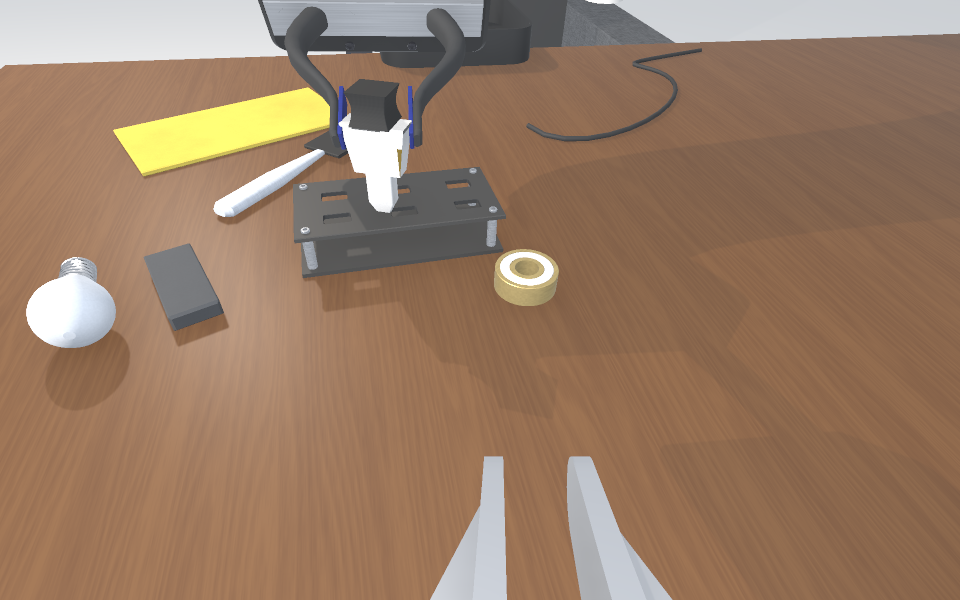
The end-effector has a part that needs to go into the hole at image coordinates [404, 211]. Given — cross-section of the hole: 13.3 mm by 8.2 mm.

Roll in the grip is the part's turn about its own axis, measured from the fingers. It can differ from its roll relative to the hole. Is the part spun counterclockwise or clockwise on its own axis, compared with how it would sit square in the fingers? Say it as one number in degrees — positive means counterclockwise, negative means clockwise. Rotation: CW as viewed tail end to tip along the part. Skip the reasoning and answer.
-18
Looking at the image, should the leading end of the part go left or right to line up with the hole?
right
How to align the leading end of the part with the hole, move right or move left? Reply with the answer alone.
right
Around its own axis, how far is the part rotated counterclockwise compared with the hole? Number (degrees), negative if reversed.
-28
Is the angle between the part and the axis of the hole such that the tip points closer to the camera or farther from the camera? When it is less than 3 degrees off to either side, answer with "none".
none
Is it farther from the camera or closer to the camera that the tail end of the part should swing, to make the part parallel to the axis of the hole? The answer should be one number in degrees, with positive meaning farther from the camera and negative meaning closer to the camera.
-1
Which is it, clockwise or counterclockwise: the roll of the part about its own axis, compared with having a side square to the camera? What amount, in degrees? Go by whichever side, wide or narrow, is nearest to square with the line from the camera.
clockwise, 24 degrees
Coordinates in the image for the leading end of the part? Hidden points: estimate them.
[384, 209]
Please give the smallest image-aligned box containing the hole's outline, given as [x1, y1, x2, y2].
[390, 205, 418, 216]
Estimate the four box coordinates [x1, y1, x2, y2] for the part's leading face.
[376, 206, 393, 212]
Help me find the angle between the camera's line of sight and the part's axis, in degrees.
59 degrees
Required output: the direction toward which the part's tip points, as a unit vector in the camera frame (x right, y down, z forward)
[-0.02, 0.76, 0.65]
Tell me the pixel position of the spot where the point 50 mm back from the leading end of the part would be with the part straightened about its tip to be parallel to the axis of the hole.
[375, 113]
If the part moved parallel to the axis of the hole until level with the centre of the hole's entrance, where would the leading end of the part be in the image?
[385, 214]
